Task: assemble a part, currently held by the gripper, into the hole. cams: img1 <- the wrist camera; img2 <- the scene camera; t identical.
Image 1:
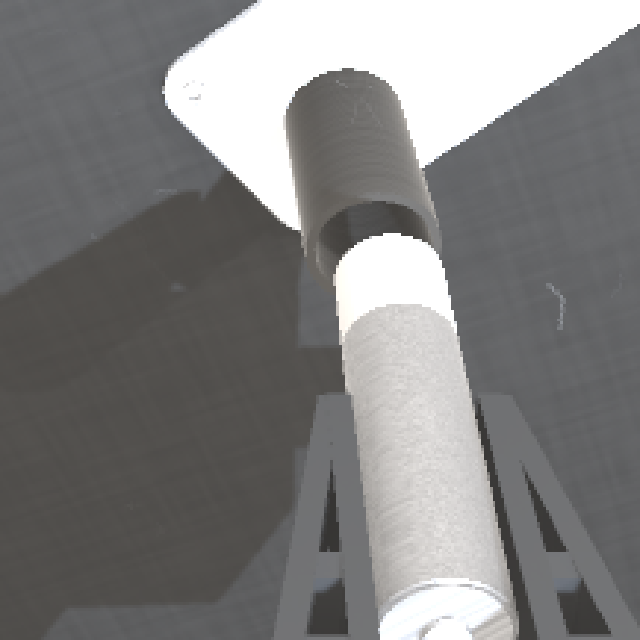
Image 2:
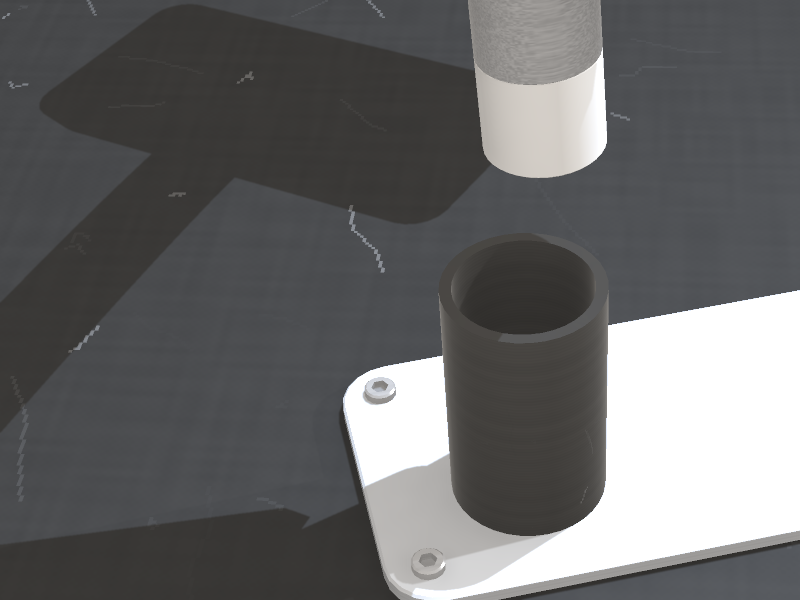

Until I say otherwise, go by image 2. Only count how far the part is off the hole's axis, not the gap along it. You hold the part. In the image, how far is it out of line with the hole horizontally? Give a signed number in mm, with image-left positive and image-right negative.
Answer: -2.8 mm
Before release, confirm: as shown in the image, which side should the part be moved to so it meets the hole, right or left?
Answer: Left
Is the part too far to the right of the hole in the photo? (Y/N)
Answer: Y
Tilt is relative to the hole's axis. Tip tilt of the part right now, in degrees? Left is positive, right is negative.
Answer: -3°
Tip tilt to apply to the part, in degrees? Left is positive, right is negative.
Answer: +3°
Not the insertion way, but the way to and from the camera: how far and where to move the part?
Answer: 7.5 mm closer to the camera
